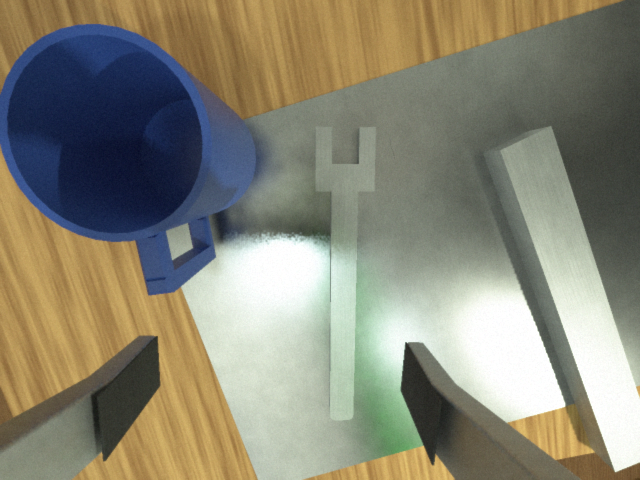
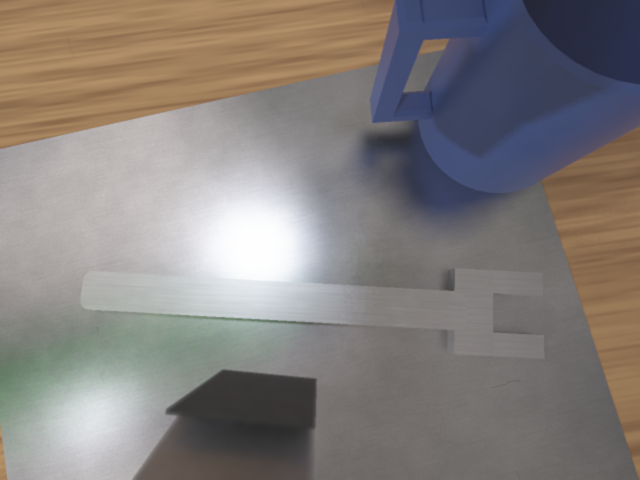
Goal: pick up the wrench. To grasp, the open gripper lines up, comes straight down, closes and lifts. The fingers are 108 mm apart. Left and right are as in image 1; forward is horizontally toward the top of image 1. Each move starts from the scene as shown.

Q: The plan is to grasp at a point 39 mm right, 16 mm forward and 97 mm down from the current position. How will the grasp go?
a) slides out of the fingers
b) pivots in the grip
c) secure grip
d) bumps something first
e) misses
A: c

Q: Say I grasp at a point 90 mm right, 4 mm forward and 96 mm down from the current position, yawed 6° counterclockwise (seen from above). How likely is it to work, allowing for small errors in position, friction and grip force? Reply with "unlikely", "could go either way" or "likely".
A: unlikely

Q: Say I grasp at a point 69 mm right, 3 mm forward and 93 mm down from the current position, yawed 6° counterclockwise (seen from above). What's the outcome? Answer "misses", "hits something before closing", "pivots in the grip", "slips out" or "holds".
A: holds

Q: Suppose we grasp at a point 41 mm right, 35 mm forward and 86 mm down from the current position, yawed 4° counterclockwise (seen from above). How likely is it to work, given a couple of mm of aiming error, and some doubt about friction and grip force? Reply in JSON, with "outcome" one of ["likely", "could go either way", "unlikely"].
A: {"outcome": "unlikely"}

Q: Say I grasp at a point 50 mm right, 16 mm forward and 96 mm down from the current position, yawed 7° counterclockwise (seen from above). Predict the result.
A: It's held firmly, and lifts cleanly.

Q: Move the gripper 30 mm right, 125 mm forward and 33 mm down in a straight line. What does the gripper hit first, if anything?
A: The mug

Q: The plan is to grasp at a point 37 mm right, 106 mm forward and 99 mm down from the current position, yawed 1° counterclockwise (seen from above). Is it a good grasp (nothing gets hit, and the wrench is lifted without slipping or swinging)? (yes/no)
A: no
